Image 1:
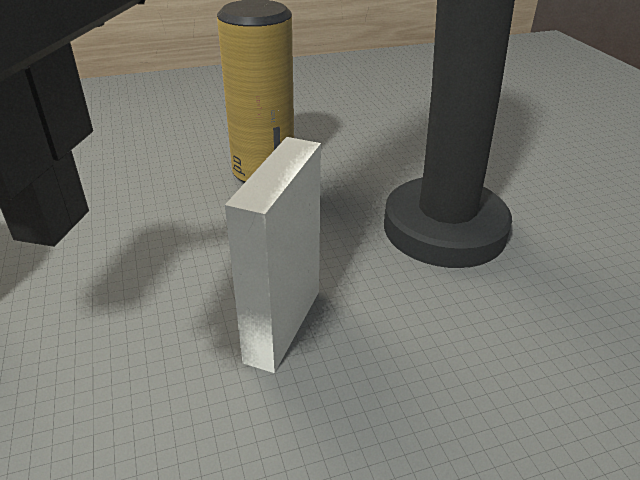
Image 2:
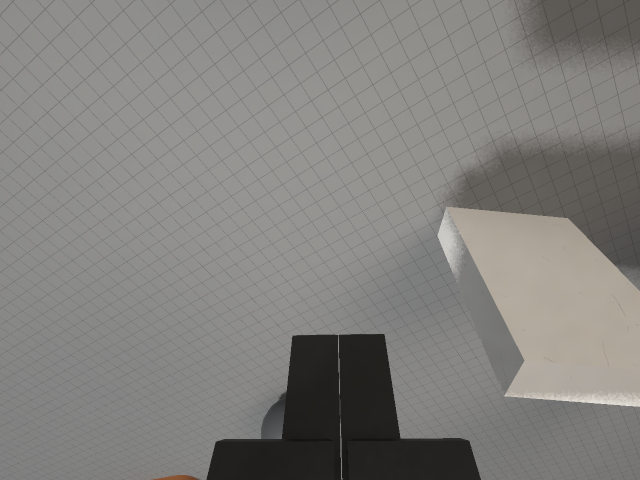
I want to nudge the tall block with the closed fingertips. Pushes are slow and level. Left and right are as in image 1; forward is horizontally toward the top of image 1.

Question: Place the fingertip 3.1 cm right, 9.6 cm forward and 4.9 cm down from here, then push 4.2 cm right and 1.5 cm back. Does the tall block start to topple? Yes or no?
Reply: Yes
